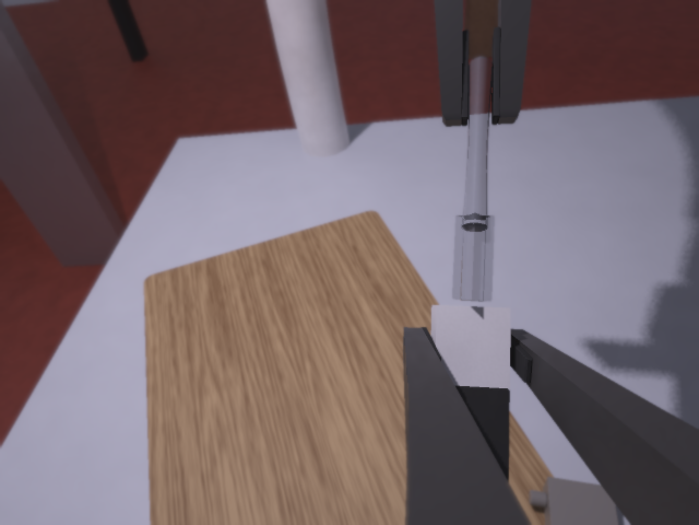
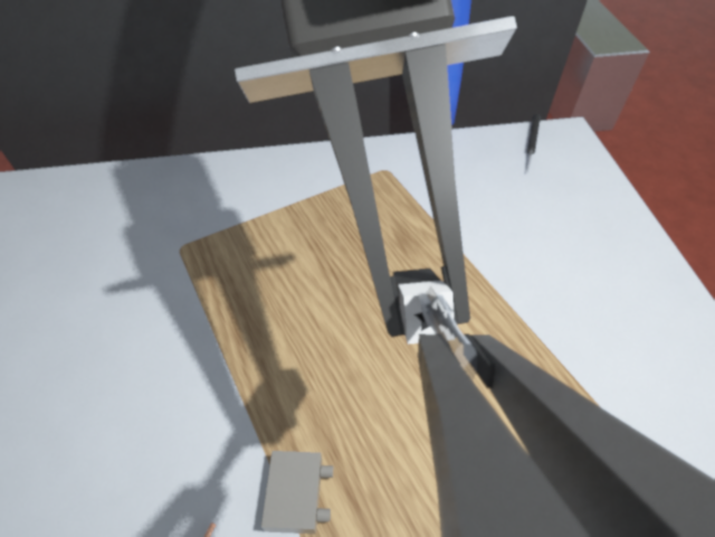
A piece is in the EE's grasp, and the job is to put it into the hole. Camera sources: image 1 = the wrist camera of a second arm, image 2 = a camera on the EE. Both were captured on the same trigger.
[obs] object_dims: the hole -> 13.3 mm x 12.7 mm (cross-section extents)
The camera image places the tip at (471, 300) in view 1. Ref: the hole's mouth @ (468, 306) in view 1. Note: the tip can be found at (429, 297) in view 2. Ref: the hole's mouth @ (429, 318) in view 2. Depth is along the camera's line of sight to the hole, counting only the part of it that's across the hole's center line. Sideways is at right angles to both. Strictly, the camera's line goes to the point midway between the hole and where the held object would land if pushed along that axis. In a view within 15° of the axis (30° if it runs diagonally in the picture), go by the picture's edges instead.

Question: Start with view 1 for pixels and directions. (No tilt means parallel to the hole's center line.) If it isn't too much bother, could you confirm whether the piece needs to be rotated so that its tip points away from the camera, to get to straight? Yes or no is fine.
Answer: Yes

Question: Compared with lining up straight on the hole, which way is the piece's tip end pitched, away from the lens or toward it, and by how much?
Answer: Toward the lens, 2°

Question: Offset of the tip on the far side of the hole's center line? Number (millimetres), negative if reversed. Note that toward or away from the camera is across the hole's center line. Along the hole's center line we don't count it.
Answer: -9.0

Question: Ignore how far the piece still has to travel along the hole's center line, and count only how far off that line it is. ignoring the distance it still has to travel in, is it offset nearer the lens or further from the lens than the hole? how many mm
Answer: nearer the lens, 9.0 mm

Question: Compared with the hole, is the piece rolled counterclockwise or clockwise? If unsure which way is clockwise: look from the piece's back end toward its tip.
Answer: clockwise

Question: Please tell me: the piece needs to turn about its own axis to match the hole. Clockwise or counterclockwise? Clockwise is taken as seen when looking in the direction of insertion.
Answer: counterclockwise
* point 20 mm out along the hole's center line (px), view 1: (469, 239)
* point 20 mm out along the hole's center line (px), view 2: (438, 333)
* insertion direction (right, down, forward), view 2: [-0.02, -0.18, 0.98]
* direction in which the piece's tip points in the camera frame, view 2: [0.00, -0.22, 0.98]
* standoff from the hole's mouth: 1.6 mm
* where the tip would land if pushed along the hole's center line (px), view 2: (428, 296)
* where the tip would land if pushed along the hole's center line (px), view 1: (471, 306)
